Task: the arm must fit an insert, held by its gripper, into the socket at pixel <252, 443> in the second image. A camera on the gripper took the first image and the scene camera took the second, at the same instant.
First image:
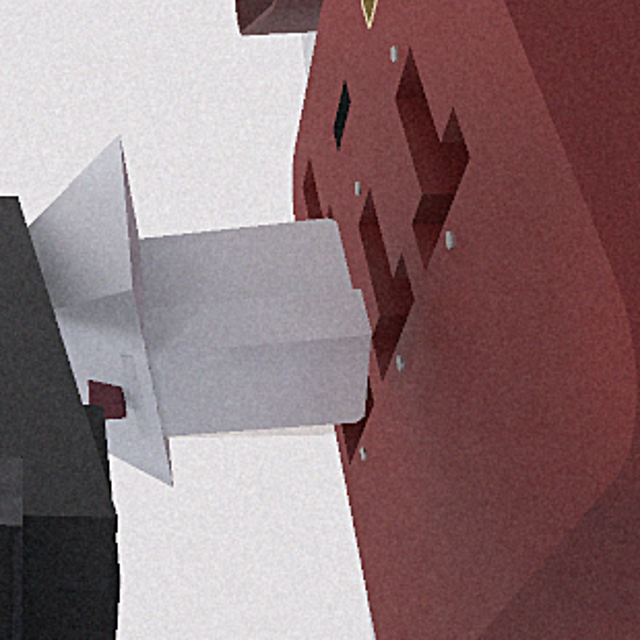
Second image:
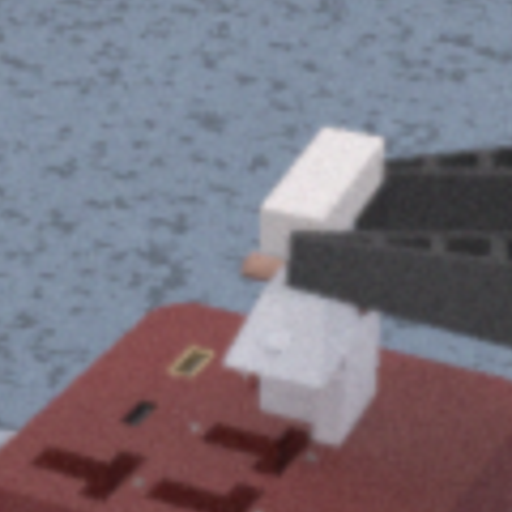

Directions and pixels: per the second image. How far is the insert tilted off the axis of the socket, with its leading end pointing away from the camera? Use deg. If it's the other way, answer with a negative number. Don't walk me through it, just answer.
6.4
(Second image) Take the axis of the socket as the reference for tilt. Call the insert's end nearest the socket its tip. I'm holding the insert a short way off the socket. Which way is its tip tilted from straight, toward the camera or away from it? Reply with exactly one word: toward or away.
away
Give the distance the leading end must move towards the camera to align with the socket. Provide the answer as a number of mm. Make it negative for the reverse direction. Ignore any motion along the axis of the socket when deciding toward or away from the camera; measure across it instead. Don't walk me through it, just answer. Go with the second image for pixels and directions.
4
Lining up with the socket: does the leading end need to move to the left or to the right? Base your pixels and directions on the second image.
Left
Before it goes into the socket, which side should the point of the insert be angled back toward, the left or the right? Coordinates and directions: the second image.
It should be angled back toward the left.
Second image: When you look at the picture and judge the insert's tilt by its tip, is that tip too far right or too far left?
The tip is too far right.
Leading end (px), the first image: (351, 305)
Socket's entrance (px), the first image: (379, 272)
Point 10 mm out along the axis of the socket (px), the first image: (305, 274)
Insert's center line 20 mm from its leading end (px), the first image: (192, 320)
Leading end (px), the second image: (312, 410)
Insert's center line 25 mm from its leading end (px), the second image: (316, 317)
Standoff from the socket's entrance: 7 mm
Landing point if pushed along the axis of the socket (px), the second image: (309, 437)
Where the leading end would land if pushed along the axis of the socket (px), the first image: (408, 303)
